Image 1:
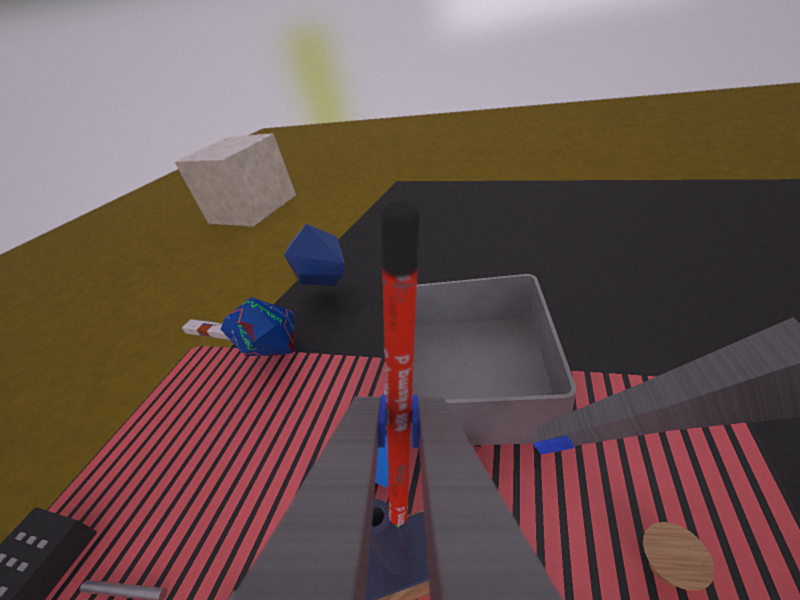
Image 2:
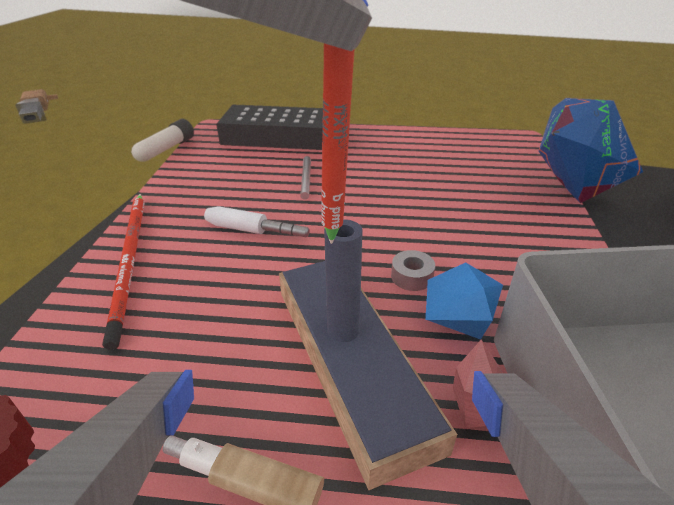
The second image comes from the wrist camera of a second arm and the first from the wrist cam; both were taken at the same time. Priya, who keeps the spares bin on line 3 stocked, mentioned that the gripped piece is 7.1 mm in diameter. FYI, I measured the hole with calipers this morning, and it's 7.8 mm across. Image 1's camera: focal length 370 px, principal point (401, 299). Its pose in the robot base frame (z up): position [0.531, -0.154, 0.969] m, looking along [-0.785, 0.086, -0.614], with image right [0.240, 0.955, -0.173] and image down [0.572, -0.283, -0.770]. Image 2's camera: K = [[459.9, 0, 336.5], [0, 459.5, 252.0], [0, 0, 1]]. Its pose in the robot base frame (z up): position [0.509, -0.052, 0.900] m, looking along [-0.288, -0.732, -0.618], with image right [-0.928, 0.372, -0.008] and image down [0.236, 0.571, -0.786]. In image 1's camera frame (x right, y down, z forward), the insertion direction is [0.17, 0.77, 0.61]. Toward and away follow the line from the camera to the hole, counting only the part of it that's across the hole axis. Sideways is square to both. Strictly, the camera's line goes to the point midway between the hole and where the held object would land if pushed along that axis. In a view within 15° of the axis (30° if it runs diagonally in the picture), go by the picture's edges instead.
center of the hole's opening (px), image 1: (374, 516)
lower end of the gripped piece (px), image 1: (398, 526)
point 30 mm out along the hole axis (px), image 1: (357, 483)
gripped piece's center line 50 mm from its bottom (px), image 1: (398, 461)
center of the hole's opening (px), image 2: (343, 230)
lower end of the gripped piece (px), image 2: (331, 242)
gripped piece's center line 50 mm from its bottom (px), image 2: (336, 111)
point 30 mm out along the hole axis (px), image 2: (343, 154)
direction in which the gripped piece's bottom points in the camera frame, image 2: [-0.04, 0.66, 0.75]
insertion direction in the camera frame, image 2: [0.01, 0.79, 0.62]
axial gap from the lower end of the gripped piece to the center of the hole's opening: 3 mm
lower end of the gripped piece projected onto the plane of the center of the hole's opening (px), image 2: (331, 249)
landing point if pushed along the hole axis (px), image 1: (399, 529)
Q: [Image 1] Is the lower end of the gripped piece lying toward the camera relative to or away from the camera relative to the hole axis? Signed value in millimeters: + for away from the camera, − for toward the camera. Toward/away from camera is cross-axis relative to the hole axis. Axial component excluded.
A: -10
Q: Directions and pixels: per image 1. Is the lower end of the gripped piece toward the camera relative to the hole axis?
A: yes
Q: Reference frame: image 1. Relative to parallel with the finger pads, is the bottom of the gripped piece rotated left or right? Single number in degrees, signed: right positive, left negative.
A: 0
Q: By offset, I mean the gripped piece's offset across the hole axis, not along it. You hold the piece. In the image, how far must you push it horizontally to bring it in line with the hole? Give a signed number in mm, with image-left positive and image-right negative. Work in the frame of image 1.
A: +7 mm
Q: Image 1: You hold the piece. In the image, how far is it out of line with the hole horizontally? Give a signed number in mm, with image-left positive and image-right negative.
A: -7 mm
